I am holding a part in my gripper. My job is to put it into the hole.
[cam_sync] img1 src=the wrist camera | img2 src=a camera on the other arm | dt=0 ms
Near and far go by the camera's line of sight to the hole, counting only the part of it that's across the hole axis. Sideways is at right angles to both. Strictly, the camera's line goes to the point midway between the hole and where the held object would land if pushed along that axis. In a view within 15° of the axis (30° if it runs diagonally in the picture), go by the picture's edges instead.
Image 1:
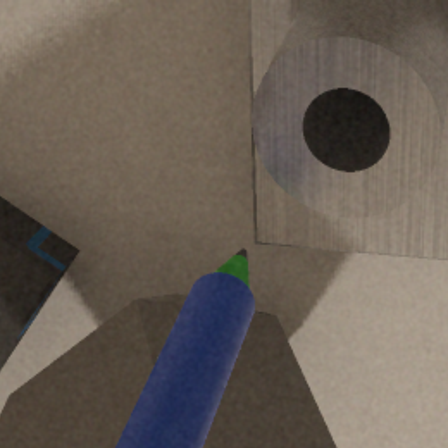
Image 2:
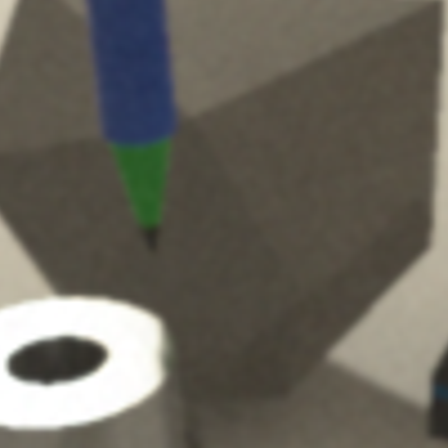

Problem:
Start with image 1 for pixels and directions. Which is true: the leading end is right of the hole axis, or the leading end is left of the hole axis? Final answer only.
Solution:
Left
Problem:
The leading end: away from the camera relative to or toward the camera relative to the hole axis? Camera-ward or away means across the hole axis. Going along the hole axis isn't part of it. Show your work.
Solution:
Image 1: leading end at (243, 251), hole at (346, 130)
Image 2: leading end at (152, 250), hole at (56, 359)
Let g be the gap along the axis, d the offset away from image 1's camera, and s the offset to the right in image 1
s ≈ -6.3 mm
In image 1 it looks 18.9 mm out along the axis: 0.38 g + 0.92 d + 0.04 s = 18.9
In image 2 it looks 10.0 mm out along the axis: 0.87 g + 0.48 d + 0.13 s = 10.0
Solving: g = 1.2 mm, d = 20.3 mm
Answer: Away
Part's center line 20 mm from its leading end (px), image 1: (211, 326)
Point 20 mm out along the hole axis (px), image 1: (323, 196)
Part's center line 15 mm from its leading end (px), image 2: (138, 118)
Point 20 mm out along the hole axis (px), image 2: (31, 173)
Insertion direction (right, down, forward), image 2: [0.07, 0.82, 0.56]
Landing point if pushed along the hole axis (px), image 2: (153, 259)
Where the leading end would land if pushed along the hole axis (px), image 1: (245, 247)
